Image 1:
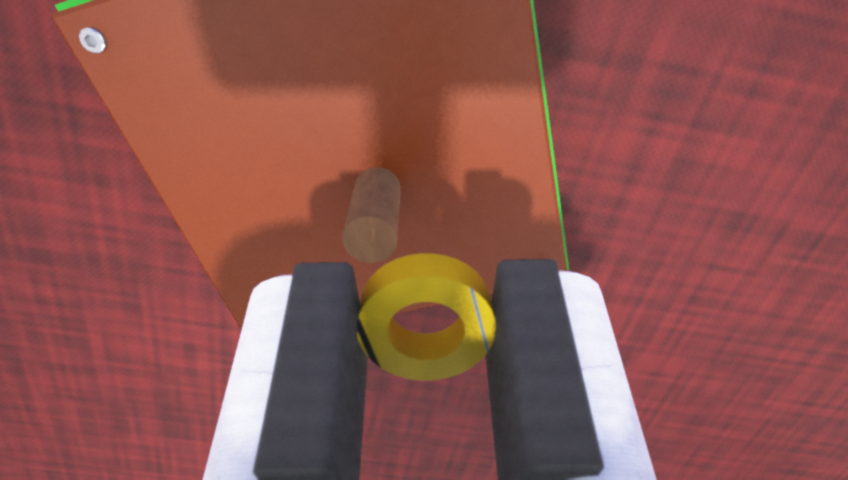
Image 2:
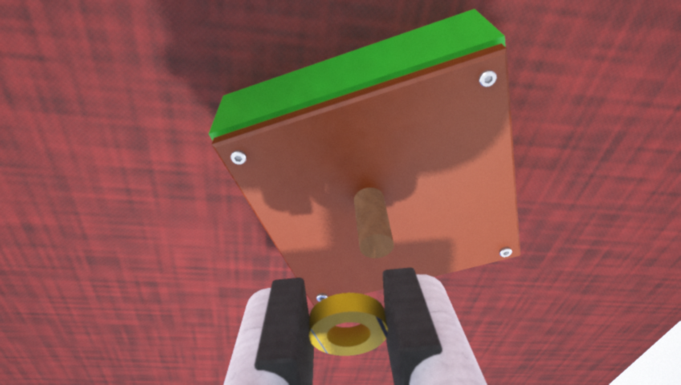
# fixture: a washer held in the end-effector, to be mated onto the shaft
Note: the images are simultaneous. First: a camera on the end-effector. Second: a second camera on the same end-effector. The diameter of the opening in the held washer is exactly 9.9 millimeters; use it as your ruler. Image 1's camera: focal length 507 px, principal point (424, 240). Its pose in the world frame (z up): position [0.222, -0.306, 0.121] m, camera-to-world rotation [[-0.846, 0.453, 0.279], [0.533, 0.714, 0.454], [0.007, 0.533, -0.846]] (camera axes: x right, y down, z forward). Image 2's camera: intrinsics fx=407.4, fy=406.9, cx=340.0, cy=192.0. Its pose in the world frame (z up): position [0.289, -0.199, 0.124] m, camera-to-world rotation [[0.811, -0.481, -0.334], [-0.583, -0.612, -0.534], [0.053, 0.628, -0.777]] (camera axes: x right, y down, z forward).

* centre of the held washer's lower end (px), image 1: (425, 306)
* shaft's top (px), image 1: (369, 240)
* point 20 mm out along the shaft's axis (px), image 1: (357, 319)
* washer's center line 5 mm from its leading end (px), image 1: (426, 331)
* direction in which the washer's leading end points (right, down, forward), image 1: [-0.01, -0.53, 0.85]
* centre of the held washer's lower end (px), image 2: (347, 315)
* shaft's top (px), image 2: (376, 246)
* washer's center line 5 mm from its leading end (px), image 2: (348, 334)
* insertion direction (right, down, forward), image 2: [-0.05, -0.63, 0.78]
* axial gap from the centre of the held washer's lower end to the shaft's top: 19 mm
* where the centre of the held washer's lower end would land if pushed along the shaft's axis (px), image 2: (342, 253)
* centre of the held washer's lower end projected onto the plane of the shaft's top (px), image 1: (424, 231)

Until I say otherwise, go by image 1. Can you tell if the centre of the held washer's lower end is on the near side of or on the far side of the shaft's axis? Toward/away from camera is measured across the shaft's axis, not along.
near side

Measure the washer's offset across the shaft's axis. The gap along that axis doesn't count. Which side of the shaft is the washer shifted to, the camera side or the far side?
The camera side, 2 mm.

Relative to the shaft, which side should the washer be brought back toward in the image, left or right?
Left

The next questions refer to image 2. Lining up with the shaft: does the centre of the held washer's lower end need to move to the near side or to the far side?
near side

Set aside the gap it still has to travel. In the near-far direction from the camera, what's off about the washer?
It's too far from the camera.
